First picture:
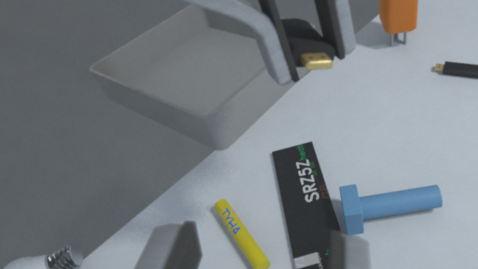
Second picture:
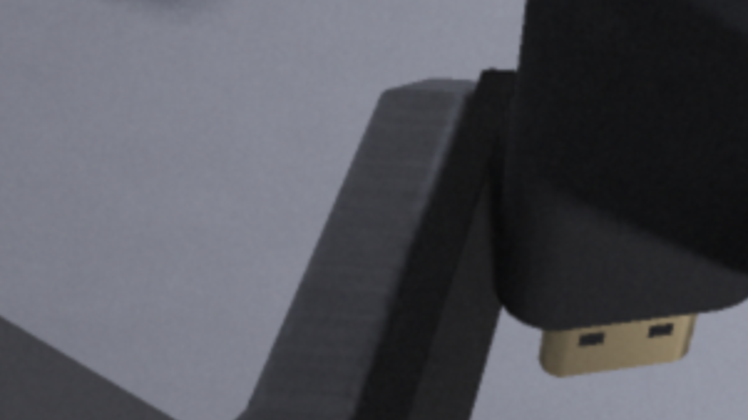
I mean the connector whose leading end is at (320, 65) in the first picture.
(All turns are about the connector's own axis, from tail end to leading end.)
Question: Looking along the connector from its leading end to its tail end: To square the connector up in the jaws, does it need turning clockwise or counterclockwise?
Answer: counterclockwise
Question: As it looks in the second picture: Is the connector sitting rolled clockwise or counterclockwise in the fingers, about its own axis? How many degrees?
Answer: 19° counterclockwise
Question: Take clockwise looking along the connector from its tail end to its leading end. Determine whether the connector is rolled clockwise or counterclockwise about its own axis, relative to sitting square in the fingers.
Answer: counterclockwise
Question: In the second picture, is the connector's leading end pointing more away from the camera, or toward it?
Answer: away
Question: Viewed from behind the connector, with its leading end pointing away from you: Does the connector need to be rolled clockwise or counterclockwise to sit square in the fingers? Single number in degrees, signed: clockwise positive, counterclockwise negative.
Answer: 19
